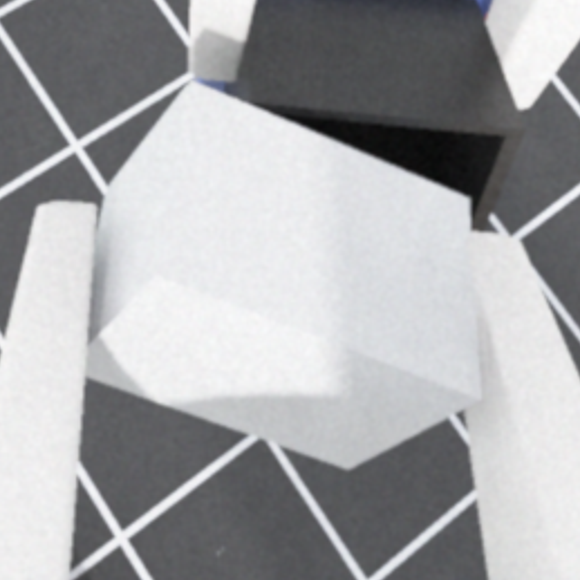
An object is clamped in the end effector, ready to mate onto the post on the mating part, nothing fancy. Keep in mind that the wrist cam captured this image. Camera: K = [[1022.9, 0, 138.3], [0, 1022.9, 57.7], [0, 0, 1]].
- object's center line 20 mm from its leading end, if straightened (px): (294, 362)

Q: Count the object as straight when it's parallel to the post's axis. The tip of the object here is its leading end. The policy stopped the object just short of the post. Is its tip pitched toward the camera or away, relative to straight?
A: Its tip is pitched toward the camera.

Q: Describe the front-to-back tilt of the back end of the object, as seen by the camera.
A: Leaning away from the camera
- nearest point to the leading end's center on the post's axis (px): (372, 198)

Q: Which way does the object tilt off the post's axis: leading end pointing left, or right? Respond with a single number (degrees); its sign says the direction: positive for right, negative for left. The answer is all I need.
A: 8

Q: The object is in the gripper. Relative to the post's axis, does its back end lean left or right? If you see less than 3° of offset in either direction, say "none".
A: left

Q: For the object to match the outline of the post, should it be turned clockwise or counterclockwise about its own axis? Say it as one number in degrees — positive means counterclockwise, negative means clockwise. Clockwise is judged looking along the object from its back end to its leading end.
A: 20
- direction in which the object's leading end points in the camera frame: [0.16, -0.72, 0.67]
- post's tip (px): (368, 180)
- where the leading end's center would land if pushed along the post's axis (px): (278, 173)
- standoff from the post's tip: 2.5 mm

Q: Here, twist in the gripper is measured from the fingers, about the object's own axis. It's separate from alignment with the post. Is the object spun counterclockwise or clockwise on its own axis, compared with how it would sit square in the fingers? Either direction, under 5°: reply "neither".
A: clockwise
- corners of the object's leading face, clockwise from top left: (191, 78), (468, 196), (353, 283), (107, 186)

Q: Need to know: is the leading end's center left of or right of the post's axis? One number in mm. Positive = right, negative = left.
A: -8.7

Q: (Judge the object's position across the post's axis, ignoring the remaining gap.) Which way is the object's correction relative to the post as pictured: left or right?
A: Right

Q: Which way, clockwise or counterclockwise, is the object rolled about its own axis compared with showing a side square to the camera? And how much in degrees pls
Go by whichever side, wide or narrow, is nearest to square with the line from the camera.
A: clockwise, 27°
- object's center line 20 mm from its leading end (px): (263, 382)

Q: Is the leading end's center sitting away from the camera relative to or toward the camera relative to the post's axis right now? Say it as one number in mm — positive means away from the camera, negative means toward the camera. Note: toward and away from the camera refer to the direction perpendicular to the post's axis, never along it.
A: -2.3
